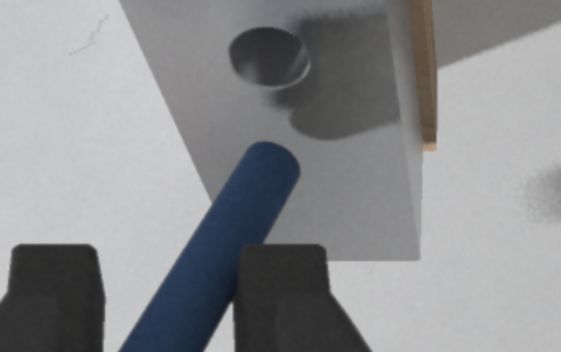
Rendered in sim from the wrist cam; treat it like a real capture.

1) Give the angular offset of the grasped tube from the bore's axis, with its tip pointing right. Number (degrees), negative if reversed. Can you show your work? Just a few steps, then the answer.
Tip at [272, 165]
30 mm back along its center line: [182, 316]
If it were straight, that would be at [241, 349]
The difference has a component of 63.2 px left
At about 8.11 px/mm, that's 63.2 / 8.11 = 7.8 mm
Its tail end leans asin(7.8 / 30) = 15° that way, so its tip points right
So: 15

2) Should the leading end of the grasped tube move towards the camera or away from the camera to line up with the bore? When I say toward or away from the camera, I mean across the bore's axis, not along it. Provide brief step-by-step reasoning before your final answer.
Tip at [272, 165], bore at [268, 59]
Gap along the axis ≈ 8.0 mm
Pushed straight in, it lands at [278, 125]
Its miss has a component of 63.3 px away from the camera
Scale that way ≈ 4.89 px/mm
Offset = 63.3 / 4.89 = 12.9 mm
So: towards

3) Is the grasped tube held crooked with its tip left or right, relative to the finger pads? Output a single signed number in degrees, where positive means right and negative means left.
27

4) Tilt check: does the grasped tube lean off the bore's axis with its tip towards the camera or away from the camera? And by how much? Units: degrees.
7° away

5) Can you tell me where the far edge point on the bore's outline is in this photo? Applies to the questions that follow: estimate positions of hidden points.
[263, 87]

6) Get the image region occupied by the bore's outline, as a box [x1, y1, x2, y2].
[229, 28, 308, 88]

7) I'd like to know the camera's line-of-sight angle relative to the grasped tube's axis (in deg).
46

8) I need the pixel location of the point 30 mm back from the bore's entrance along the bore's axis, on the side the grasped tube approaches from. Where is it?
[234, 235]

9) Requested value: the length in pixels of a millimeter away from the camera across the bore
5.4

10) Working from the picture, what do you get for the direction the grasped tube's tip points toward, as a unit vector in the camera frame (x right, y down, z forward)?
[0.45, -0.66, 0.60]
